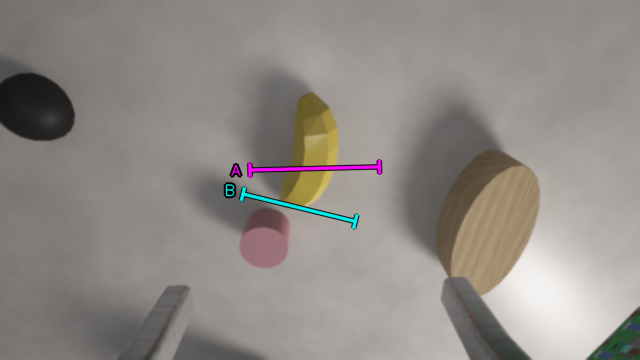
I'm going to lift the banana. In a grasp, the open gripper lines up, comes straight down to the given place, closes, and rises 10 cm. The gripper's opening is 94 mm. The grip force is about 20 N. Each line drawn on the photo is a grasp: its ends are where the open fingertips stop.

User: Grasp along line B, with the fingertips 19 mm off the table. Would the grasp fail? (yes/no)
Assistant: yes
